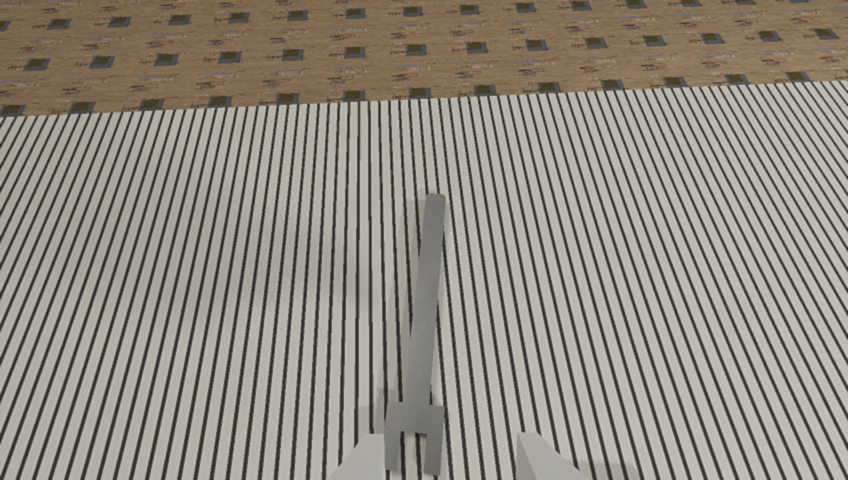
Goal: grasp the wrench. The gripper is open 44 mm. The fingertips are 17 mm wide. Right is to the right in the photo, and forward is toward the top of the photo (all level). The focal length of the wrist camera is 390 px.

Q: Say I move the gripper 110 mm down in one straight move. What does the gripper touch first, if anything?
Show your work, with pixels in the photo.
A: Path of the gripper's tip: (450, 454) to (437, 446)
Height above the table: 97 mm to -13 mm
After 84 mm, a finger hits the wrench at (396, 464).
Answer: The wrench

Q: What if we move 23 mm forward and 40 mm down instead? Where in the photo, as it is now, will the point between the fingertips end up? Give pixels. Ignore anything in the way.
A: (442, 394)

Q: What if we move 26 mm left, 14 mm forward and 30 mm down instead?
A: (382, 413)

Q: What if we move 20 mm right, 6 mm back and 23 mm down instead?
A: (500, 469)

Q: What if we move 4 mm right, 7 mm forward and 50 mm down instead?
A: (451, 432)

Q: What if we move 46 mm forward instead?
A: (446, 320)

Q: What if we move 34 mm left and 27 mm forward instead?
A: (356, 370)

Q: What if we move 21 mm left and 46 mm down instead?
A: (396, 450)
